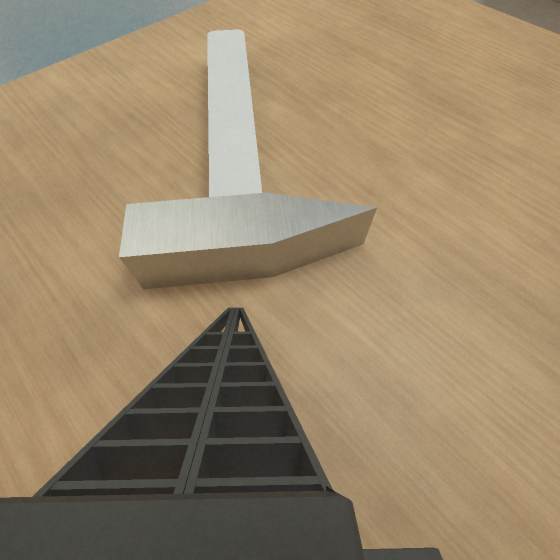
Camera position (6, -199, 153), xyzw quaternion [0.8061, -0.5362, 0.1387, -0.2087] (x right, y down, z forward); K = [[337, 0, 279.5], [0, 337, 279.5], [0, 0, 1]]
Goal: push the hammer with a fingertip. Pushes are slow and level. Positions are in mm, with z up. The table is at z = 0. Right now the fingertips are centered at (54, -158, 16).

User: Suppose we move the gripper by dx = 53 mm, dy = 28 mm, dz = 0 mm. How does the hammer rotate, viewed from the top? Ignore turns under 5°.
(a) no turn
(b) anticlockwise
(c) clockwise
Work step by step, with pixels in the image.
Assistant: The push goes from (235, 312) to (232, 208).
In the image, it goes mostly up.
The center of mass is at (231, 225).
The push's line passes through the center of mass.
Pushing up, through the center of mass, slides it with almost no turn.
Answer: a
